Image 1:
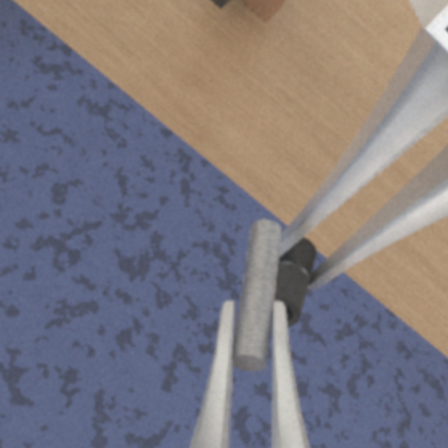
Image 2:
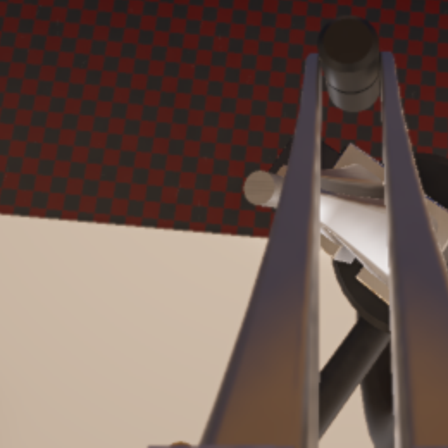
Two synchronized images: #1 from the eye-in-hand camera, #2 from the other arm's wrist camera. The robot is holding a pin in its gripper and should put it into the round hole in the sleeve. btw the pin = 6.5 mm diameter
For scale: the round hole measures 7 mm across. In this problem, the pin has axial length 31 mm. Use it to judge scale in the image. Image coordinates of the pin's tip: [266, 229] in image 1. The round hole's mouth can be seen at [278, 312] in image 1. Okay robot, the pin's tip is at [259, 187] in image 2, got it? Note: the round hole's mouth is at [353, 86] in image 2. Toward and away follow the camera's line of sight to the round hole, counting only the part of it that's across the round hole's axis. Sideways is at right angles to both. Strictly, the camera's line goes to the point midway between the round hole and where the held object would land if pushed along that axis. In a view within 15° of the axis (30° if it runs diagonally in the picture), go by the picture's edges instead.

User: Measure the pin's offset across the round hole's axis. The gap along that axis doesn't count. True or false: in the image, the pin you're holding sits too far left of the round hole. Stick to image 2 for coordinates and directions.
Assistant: True
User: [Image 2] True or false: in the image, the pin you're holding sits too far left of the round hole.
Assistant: True
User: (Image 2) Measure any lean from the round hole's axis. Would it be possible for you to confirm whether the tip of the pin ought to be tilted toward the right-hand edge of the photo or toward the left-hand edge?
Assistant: It ought to be tilted toward the right-hand edge.
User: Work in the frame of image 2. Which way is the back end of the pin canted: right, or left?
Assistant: It's canted right.
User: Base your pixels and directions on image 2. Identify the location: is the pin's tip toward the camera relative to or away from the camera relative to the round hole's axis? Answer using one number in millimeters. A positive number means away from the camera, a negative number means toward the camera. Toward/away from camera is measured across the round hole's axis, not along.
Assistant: -10.5
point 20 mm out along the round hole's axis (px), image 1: [258, 377]
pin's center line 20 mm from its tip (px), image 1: [255, 312]
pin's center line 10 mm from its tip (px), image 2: [278, 191]
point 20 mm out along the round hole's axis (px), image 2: [357, 114]
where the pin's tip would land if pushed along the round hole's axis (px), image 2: [256, 185]
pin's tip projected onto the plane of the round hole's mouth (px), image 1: [268, 221]
